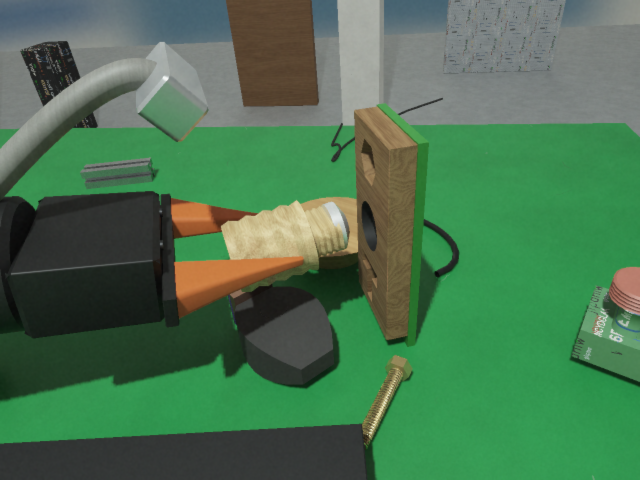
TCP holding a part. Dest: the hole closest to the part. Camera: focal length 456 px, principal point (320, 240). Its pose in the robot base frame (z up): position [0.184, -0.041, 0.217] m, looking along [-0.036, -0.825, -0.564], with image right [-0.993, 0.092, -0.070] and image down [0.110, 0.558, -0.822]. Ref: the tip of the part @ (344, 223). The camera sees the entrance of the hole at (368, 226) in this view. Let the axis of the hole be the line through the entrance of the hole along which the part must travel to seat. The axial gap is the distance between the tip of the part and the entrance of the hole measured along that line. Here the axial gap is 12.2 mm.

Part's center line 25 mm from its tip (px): (305, 235)
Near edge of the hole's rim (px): (375, 225)
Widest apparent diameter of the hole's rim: 51 px
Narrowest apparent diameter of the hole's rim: 13 px
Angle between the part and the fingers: 14°
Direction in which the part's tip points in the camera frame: [0.94, -0.30, 0.17]
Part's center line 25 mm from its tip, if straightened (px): (303, 230)
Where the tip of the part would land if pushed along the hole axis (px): (364, 219)

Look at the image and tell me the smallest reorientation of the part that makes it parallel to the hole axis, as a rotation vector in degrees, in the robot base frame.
[1, -5, -6]

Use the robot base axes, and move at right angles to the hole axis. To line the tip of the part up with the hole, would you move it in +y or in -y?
+y

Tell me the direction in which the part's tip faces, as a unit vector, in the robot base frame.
[-0.97, -0.22, 0.08]

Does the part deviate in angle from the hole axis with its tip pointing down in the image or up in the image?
Up

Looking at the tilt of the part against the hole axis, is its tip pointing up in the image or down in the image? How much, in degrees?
Up, 7°

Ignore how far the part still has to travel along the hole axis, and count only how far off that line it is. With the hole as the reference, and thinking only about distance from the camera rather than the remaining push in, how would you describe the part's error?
Further from the camera than the target

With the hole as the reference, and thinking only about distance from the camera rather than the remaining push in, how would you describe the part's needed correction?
Closer to the camera
